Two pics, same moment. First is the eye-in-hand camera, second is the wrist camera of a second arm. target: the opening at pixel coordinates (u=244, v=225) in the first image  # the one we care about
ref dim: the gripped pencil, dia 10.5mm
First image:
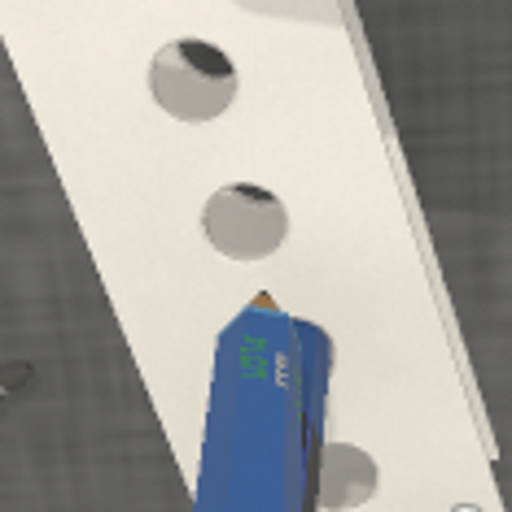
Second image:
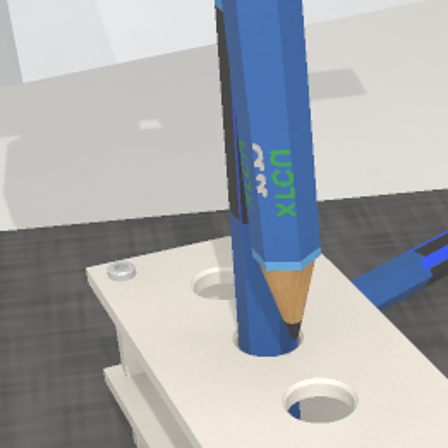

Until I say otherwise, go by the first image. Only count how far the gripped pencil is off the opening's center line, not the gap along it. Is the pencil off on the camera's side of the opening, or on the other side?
the other side
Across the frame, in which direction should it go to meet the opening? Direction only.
left
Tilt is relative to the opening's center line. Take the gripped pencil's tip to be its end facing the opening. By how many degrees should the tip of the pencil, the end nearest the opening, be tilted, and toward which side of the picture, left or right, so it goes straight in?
3° to the right
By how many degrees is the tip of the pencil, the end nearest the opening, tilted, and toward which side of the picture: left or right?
3° to the left
